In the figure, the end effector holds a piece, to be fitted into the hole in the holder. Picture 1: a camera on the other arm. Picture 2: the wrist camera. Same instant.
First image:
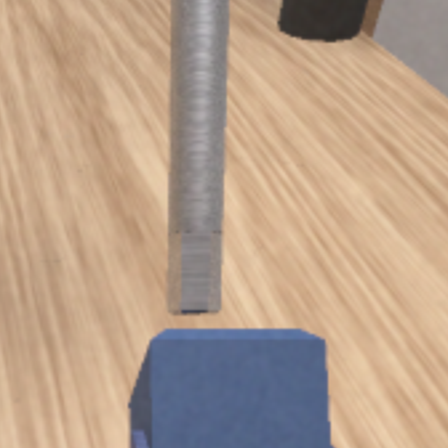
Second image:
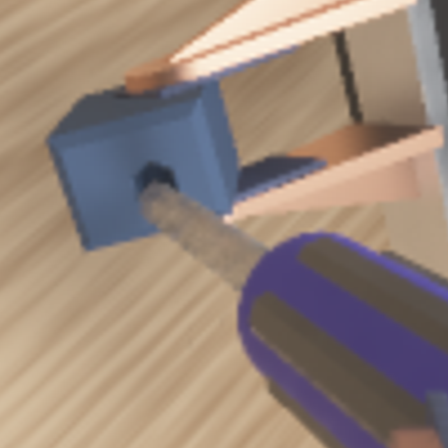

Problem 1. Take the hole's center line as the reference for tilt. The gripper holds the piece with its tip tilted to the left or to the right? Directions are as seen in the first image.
The tip is tilted to the left.
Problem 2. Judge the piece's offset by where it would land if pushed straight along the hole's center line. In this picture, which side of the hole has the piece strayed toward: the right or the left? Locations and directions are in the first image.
It has strayed toward the left.
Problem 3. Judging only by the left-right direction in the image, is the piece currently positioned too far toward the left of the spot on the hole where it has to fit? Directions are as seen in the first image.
Yes
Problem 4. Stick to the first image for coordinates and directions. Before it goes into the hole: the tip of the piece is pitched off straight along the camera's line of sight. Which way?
Away from the lens
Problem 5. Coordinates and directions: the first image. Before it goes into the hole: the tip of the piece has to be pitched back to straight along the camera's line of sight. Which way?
Toward the lens
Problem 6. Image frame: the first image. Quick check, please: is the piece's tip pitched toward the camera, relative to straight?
No
